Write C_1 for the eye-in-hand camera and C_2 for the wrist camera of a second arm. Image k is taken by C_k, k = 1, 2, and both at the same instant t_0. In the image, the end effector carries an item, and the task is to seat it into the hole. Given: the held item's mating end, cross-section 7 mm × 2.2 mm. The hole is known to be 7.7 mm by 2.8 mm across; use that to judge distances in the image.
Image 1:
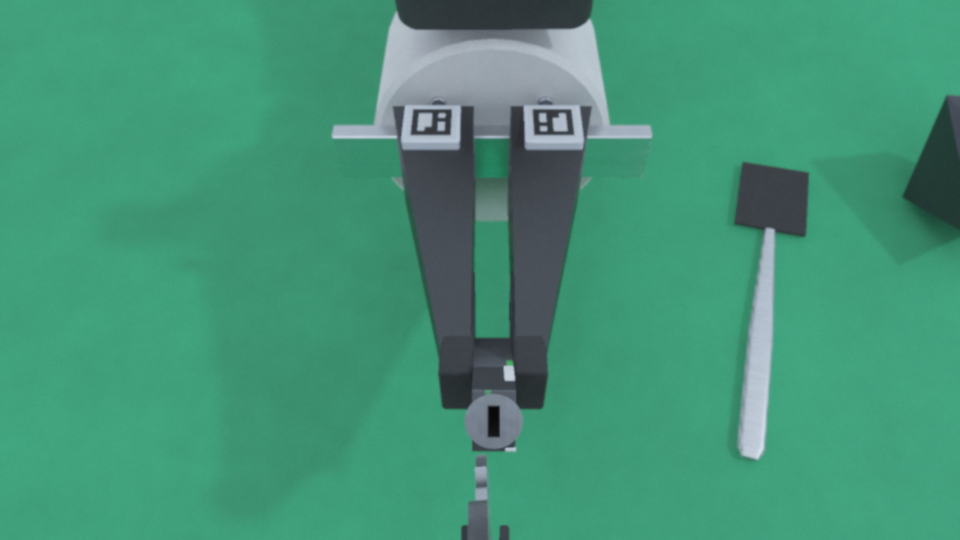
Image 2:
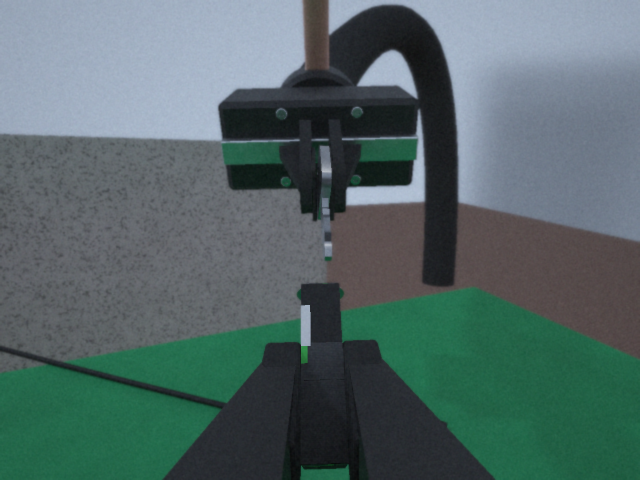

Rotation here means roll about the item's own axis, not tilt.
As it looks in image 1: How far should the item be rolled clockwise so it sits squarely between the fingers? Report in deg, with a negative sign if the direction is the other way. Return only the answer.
5
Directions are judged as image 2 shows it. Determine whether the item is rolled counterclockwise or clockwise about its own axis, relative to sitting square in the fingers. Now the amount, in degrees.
5° clockwise
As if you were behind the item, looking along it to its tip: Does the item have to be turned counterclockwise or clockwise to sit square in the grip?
clockwise
